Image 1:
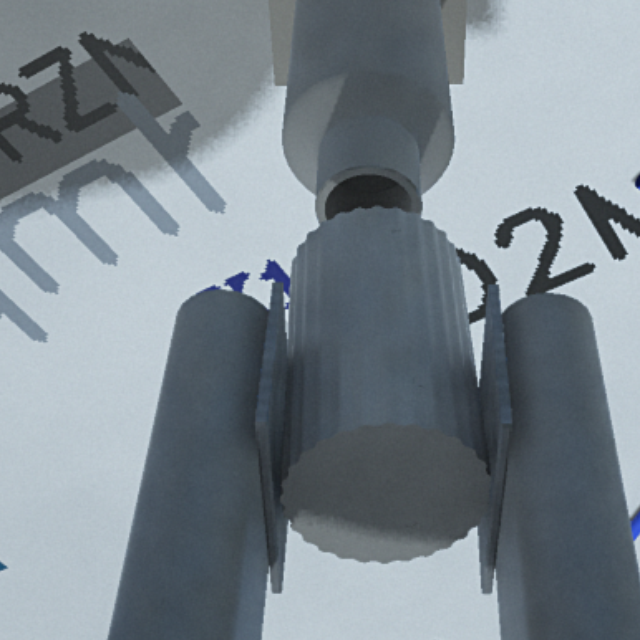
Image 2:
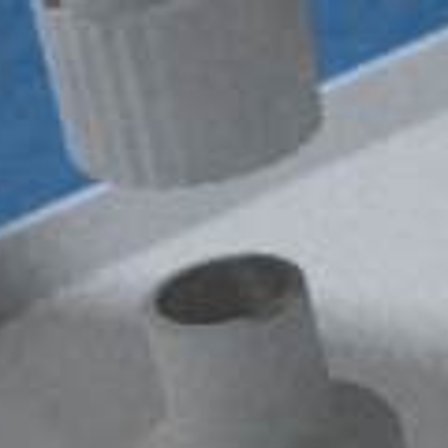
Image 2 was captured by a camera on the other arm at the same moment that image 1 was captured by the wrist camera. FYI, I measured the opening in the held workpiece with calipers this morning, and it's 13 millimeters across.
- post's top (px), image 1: [368, 209]
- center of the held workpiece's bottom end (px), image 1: [376, 275]
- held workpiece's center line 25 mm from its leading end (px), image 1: [385, 462]
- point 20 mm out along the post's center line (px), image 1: [369, 336]
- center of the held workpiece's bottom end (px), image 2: [197, 131]
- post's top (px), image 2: [223, 290]
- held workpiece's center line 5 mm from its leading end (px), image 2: [182, 61]
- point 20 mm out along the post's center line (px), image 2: [152, 19]
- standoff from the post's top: 12 mm
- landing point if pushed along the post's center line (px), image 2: [238, 290]
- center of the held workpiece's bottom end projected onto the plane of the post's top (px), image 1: [375, 203]
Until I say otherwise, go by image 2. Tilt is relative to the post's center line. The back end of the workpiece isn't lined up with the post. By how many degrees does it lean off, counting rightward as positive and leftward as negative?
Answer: +2°
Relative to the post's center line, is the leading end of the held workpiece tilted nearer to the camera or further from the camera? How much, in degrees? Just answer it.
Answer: further, 1 deg
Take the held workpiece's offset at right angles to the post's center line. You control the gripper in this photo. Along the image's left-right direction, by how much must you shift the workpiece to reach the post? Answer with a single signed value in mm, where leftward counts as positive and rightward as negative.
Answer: +1 mm
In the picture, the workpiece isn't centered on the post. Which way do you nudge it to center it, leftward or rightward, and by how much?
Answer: Leftward, 1 mm
